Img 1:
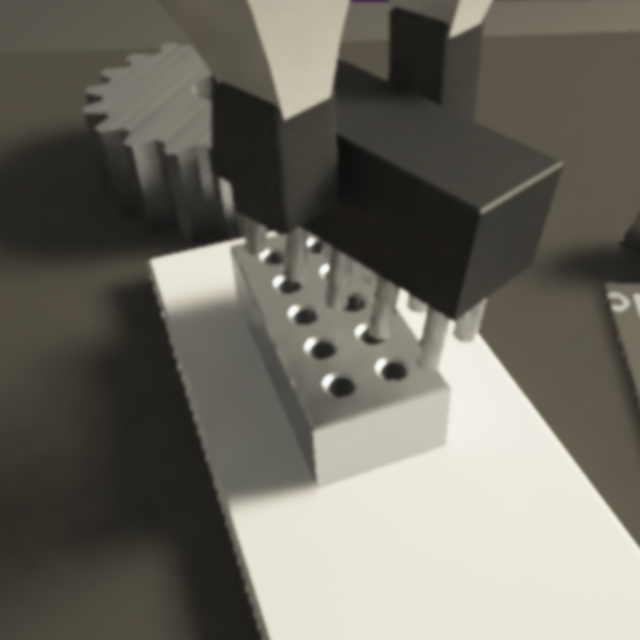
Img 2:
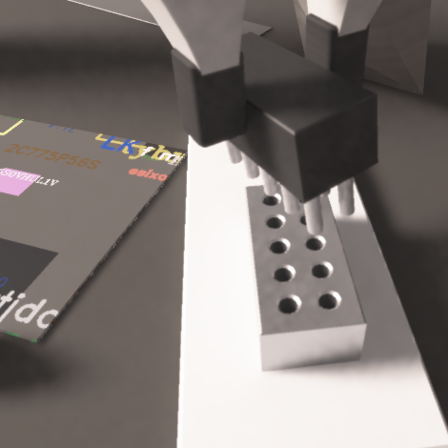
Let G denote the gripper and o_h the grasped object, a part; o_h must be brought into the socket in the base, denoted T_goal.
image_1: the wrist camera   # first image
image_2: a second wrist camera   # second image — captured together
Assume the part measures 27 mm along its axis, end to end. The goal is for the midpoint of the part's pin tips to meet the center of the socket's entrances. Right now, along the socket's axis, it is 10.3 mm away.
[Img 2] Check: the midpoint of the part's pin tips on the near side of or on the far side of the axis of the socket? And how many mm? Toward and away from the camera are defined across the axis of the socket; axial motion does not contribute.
Far side, 8.8 mm

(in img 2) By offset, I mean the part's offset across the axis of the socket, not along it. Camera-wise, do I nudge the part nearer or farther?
nearer

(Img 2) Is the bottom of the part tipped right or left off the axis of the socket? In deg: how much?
Right, 8°

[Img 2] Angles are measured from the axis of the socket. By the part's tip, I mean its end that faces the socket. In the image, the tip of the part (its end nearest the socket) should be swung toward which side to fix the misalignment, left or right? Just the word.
left

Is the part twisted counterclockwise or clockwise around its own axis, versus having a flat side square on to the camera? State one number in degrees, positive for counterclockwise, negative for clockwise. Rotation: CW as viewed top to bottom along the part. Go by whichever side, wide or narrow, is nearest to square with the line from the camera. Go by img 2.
29

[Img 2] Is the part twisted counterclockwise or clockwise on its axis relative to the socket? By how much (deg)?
Counterclockwise, 27°

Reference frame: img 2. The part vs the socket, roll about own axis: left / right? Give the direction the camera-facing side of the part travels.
Right

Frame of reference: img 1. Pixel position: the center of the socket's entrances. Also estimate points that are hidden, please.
x=328, y=308

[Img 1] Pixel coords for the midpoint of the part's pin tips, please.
x=355, y=290

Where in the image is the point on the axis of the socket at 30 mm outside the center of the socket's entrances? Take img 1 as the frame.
x=320, y=135

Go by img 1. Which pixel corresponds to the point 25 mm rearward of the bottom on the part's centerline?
x=378, y=127

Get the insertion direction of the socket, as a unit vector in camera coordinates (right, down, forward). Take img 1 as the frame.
[-0.01, 0.77, 0.64]

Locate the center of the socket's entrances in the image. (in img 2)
x=296, y=244

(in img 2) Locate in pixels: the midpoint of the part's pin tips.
x=287, y=183

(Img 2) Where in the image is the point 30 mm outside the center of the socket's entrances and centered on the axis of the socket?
x=299, y=129

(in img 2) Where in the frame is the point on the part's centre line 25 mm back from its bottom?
x=270, y=81

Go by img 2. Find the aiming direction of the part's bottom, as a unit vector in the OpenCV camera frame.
[0.13, 0.76, 0.64]

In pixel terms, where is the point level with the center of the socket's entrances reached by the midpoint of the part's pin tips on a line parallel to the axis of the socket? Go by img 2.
x=286, y=217

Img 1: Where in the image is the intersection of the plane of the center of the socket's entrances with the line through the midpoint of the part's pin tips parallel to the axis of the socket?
x=356, y=343

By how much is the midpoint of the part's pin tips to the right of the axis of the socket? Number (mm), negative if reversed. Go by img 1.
4.0

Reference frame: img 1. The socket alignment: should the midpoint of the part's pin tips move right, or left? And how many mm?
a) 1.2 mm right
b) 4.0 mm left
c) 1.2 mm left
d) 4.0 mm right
b
